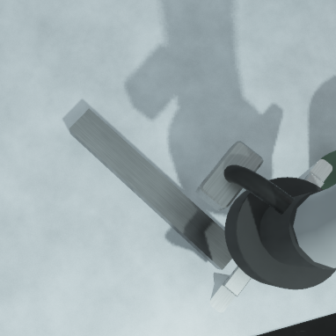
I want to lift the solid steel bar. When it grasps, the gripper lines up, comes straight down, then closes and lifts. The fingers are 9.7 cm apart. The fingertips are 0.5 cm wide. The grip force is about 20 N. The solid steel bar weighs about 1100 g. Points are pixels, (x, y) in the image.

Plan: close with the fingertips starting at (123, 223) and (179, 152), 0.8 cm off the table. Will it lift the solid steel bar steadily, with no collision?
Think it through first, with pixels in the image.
Way in: clear.
The fingers overlap it by 1.5 cm from their tips.
Width at the pads: 3.1 cm
Once gripped, the pads press on it about 5° from head-on.
Weight: about 1100 g
Center of mass: (152, 187), 0.1 cm horizontally from the middle of where it's gripped
The pads can hold that.
Answer: Yes.
